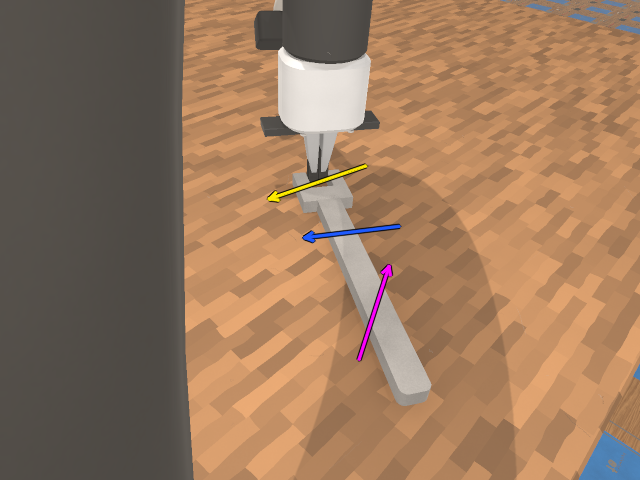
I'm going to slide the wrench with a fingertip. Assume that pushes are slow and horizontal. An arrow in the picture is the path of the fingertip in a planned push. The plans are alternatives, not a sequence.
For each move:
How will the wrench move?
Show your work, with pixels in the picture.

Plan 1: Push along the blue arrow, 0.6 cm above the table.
Center of mass: (349, 251)
Path: (399, 226) to (304, 237)
Looking along the push, its line passes 1.9 cm right of the center of mass.
Pushing on the right turns it counterclockwise.
Answer: It slides, and turns counterclockwise by about 20° (seen from above).

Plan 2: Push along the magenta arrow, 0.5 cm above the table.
Center of mass: (349, 251)
Path: (359, 359) to (389, 266)
Looking along the push, its line passes 2.8 cm right of the center of mass.
Pushing on the right turns it counterclockwise.
Answer: It slides, and turns counterclockwise by about 25° (seen from above).
